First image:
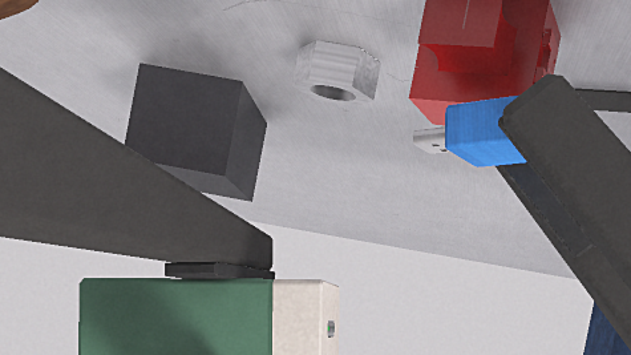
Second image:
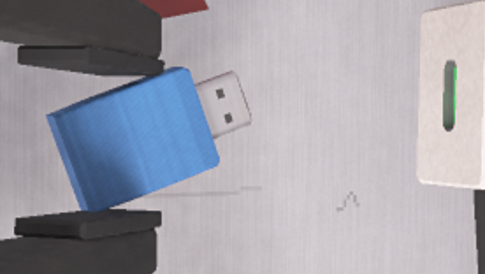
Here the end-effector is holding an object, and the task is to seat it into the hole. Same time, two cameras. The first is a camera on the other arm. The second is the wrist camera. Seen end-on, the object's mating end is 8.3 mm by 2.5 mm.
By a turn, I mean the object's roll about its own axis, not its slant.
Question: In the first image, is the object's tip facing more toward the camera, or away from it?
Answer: Away
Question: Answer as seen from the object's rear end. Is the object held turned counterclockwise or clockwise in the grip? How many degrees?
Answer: 3 degrees clockwise
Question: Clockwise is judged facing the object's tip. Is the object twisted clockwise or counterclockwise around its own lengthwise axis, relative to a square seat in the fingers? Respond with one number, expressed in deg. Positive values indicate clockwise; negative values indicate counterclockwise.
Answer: -3
